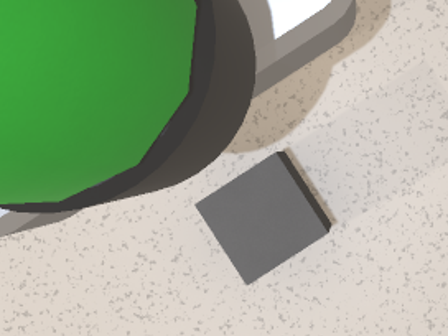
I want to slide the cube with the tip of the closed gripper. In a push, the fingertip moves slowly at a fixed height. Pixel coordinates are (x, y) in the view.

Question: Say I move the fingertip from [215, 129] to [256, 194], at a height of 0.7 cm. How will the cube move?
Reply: It slides along with almost no turn.
